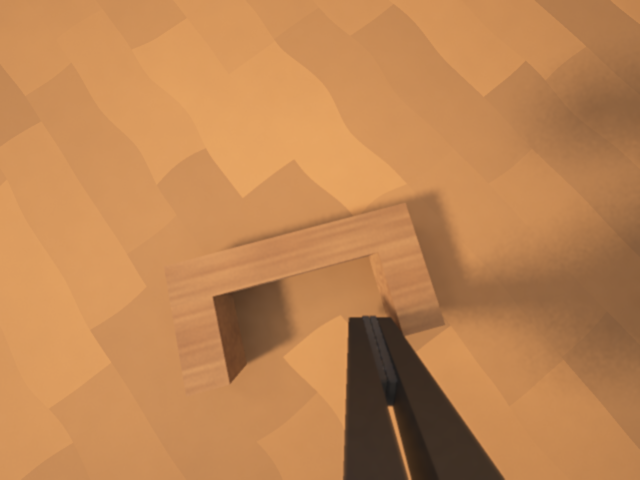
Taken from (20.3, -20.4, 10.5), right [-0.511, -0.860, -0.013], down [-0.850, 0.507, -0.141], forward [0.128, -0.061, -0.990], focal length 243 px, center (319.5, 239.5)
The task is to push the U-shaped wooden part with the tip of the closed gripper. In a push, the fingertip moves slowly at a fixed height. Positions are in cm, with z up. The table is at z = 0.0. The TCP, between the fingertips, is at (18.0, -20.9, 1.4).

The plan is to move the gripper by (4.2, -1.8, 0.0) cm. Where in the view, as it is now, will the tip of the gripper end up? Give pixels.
(348, 203)

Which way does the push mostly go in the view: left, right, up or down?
up

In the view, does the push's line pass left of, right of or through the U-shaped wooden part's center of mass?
Right of it

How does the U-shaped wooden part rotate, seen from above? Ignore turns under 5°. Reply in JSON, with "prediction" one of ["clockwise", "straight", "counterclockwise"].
{"prediction": "counterclockwise"}
